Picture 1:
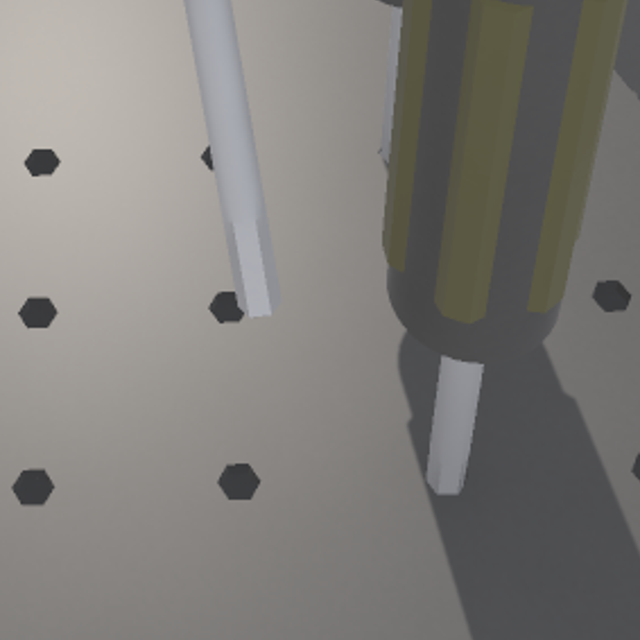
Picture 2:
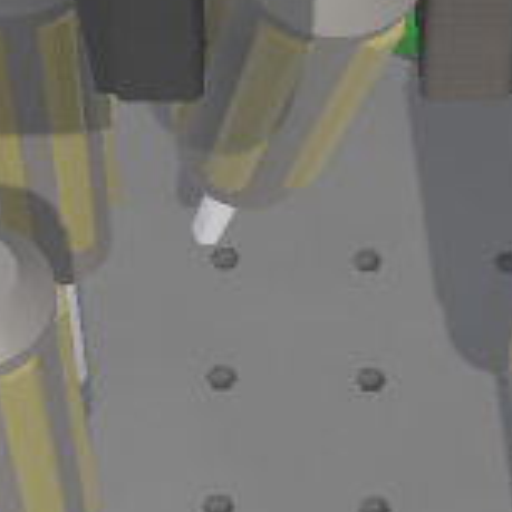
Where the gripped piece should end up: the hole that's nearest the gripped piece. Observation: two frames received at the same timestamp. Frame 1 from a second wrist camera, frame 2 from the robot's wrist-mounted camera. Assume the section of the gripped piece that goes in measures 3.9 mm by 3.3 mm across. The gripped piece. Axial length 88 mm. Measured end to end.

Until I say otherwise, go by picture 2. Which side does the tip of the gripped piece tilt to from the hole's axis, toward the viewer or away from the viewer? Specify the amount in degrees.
away, 21°

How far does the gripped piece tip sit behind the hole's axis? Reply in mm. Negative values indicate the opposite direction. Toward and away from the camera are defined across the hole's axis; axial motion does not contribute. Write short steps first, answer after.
Picture 2: tip at (207,230), hole at (221,377)
Picture 1: tip at (260,306), hole at (238,481)
Let g be the gap along the axis, d the offset away from picture 2's camera, and s the offset to the right in picture 2
s ≈ -1.7 mm
In picture 2 it looks 17.9 mm out along the axis: 0.51 g + 0.86 d + 0.01 s = 17.9
In picture 1 it looks 14.5 mm out along the axis: 0.47 g - 0.88 d - 0.09 s = 14.5
Solving: g = 32.9 mm, d = 1.3 mm
So: 1.3

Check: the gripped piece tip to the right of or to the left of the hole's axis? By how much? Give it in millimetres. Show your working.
Tip at (207,230), hole at (221,377)
Gap along the axis ≈ 32.7 mm
Pushed straight in, it lands at (209,369)
Its miss has a component of 12.1 px to the left
Scale that way ≈ 7.25 px/mm
Offset = 12.1 / 7.25 = 1.7 mm
So: left, 1.7 mm

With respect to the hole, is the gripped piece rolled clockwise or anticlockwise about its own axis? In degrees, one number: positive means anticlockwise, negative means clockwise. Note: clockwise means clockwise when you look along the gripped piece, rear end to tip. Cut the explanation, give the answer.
-1

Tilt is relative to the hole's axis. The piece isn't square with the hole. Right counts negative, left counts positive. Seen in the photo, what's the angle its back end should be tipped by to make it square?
7°

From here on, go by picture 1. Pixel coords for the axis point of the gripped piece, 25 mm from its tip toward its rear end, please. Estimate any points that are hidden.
(217,58)

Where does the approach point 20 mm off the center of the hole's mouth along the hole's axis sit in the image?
(239,372)

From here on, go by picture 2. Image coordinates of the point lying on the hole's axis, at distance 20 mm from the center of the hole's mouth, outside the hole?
(221,297)

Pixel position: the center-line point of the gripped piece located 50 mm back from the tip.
(265,95)

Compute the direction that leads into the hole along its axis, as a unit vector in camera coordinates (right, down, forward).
[-0.04, 0.60, 0.80]

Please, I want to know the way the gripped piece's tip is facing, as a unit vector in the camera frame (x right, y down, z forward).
[-0.17, 0.27, 0.95]

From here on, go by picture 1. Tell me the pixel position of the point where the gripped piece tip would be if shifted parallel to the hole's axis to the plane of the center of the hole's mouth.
(256,493)
